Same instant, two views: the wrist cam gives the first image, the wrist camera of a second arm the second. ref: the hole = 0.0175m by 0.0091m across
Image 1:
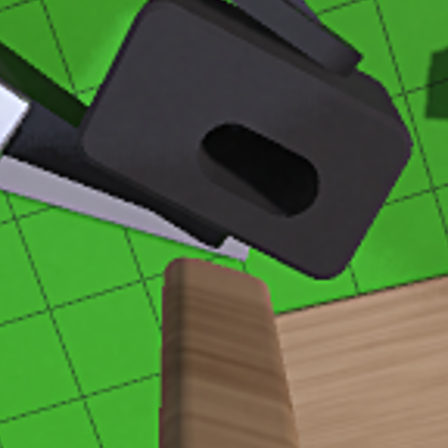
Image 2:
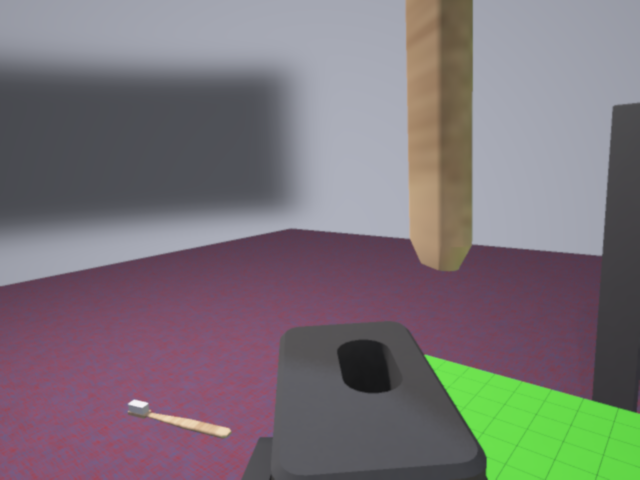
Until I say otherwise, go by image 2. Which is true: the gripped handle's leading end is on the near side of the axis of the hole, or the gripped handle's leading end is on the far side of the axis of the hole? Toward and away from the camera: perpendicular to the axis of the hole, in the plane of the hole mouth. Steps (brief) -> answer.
Image 2: leading end at (438, 265), hole at (367, 363)
Image 1: leading end at (215, 275), hole at (258, 170)
Let g be the gap along the axis, d the offset away from image 2's camera, and s the offset to the right in image 2
s ≈ 11.1 mm
In image 2 it looks 14.6 mm out along the axis: 0.88 g + 0.47 d - 0.04 s = 14.6
In image 1 it looks -5.3 mm across the axis (right is positive): 0.75 d - 0.66 s = -5.3
Solving: g = 15.7 mm, d = 2.7 mm
So: far side
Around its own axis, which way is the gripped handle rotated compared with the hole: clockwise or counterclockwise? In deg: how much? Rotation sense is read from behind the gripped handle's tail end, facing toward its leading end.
10° counterclockwise
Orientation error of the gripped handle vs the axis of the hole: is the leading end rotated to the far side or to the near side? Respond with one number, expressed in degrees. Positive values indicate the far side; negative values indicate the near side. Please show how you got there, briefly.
If it were straight, the gripped handle would be seen about 74° from end-on
It's seen about 78° from end-on
Its tail end leans 78 - 74 = 4° to the far side, so its leading end points to the near side
So: -4
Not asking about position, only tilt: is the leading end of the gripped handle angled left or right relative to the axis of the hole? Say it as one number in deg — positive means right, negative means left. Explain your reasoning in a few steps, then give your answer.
Leading end at (438, 265)
30 mm back along its center line: (437, 62)
If it were straight, that would be at (442, 59)
The difference has a component of 4.1 px left
At about 7.27 px/mm, that's 4.1 / 7.27 = 0.6 mm
Its tail end leans asin(0.6 / 30) = 1° that way, so its leading end points right
So: 1
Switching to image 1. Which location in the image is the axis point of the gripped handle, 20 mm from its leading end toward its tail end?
(220, 334)
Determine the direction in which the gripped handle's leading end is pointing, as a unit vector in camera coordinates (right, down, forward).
[0.02, -0.24, 0.97]
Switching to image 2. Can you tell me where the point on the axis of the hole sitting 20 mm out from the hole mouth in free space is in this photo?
(365, 242)
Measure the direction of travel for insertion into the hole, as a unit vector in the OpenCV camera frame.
[0.04, 0.98, 0.21]
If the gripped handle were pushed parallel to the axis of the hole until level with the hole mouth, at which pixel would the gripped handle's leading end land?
(437, 358)
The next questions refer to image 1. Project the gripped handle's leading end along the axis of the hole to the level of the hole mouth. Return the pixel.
(219, 241)
